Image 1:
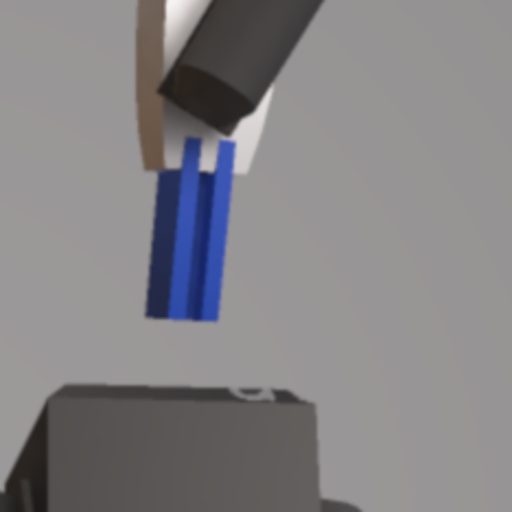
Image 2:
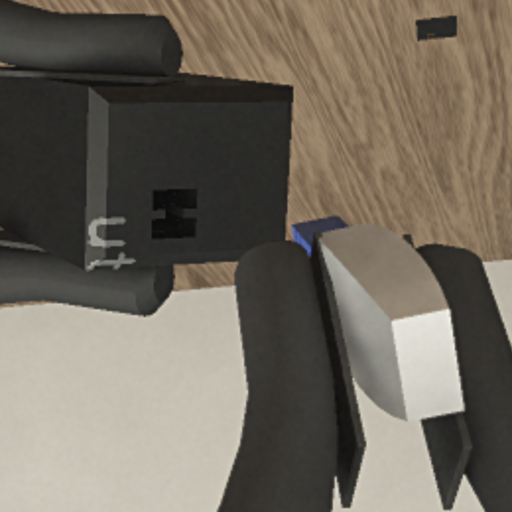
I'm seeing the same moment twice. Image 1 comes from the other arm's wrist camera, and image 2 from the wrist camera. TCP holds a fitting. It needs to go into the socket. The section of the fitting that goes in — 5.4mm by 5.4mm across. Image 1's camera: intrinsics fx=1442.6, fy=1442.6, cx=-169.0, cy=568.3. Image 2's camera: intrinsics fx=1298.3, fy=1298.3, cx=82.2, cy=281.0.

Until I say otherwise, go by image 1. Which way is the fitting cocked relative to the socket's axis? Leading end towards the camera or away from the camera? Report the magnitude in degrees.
Away, 21°

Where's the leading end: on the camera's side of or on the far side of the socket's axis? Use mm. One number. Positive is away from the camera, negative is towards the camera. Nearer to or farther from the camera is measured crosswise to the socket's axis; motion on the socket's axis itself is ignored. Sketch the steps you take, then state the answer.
Image 1: leading end at (180, 320), socket at (198, 419)
Image 2: leading end at (317, 241), socket at (174, 213)
Let g be the gap along the axis, d the offset away from image 1's camera, and s the offset to the right in image 1
s ≈ -1.4 mm
In image 1 it looks 10.1 mm out along the axis: 0.96 g - 0.29 d = 10.1
In image 2 it looks 16.8 mm out along the axis: 0.46 g + 0.88 d + 0.07 s = 16.8
Solving: g = 14.1 mm, d = 11.8 mm
Answer: +11.8

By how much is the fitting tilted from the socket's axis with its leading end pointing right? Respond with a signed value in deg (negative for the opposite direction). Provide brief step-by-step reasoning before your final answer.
Leading end at (180, 320)
10 mm back along its center line: (190, 218)
If it were straight, that would be at (178, 227)
The difference has a component of 12.3 px right
At about 10.23 px/mm, that's 12.3 / 10.23 = 1.2 mm
Its rear end leans asin(1.2 / 10) = 7° that way, so its leading end points left
Answer: -7

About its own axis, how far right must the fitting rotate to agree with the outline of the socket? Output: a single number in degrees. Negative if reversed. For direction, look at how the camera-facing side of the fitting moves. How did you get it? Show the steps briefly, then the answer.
Across its leading end, its midline runs from (156, 319) to (205, 321)
Matched to the socket, that would run from (154, 318) to (207, 321)
So it's rolled about 13° right
Answer: -13

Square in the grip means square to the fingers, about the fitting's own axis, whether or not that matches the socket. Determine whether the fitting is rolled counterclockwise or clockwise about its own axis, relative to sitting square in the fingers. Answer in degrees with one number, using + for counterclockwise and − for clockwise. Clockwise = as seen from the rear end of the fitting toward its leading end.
+13
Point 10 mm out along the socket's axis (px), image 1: (196, 315)
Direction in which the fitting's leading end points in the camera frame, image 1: [-0.05, 0.98, 0.18]
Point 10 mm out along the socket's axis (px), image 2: (212, 226)
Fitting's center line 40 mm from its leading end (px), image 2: (400, 335)
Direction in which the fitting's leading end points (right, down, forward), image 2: [-0.01, -0.23, 0.97]
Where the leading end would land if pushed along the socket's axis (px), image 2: (257, 222)
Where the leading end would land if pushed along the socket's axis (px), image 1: (184, 455)

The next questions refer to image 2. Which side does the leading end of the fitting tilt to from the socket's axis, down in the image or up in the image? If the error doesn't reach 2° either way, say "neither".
Up
